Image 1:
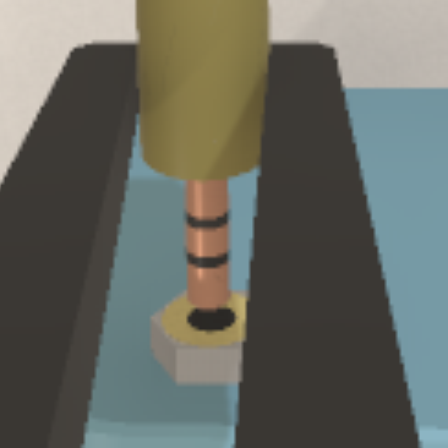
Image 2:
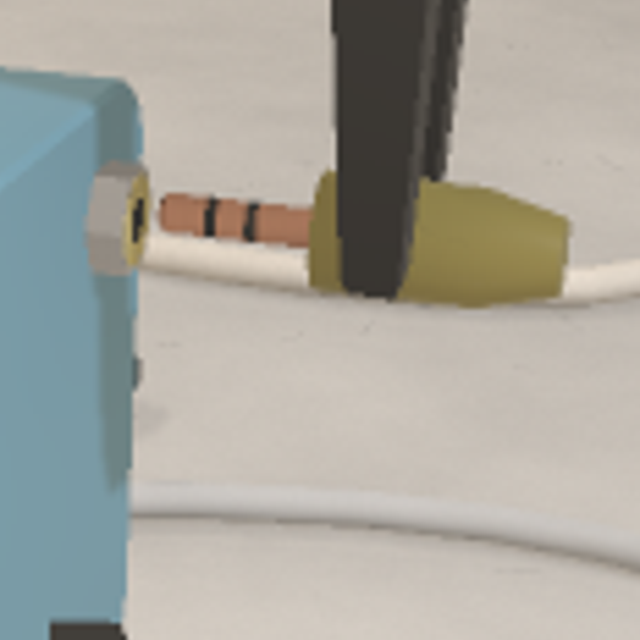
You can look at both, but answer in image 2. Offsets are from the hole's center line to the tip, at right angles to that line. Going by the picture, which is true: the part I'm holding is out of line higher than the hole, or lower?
higher
